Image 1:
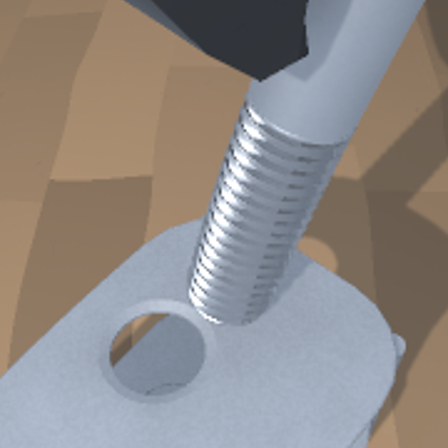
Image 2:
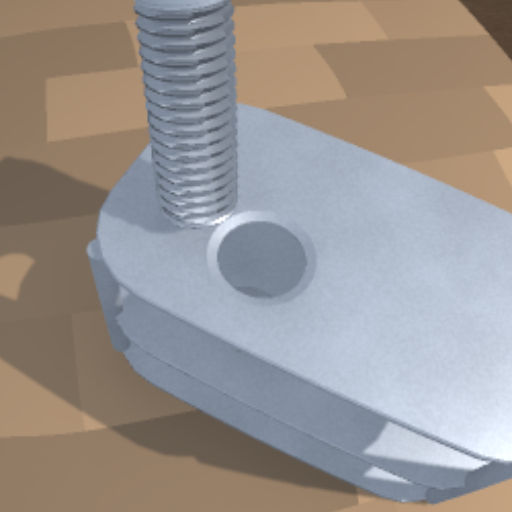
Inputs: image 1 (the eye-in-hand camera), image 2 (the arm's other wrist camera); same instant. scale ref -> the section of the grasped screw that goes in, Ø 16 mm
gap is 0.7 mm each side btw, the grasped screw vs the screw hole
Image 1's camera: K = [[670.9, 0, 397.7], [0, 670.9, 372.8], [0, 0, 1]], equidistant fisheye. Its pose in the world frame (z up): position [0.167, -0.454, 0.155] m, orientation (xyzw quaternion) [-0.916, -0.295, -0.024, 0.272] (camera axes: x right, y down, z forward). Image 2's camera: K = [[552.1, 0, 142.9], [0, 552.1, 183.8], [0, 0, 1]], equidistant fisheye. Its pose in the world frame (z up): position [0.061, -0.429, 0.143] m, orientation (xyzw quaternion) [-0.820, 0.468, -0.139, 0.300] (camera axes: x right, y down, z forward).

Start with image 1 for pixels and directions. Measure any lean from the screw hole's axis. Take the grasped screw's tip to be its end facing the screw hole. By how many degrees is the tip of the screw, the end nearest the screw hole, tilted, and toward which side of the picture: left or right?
13° to the left

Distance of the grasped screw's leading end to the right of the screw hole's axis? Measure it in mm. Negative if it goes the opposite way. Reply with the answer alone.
13.6

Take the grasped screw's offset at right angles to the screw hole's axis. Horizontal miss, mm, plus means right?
13.6 mm

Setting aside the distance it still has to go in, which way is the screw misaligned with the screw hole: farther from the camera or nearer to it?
Farther

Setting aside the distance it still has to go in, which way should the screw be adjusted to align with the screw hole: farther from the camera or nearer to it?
Nearer
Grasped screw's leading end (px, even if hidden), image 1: (227, 292)
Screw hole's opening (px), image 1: (156, 349)
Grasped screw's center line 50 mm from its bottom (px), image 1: (321, 65)
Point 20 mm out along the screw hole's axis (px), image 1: (144, 280)
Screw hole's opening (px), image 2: (262, 255)
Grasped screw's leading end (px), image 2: (197, 203)
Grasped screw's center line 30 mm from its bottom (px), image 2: (188, 65)
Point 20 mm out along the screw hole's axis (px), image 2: (277, 191)
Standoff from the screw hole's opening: 2.8 mm
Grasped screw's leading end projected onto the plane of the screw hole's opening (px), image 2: (197, 211)
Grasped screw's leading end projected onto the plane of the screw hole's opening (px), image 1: (227, 301)

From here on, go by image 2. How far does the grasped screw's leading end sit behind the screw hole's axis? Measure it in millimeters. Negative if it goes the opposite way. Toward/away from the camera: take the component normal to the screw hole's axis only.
8.3

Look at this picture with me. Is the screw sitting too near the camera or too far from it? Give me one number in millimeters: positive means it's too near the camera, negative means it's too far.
-8.3 mm
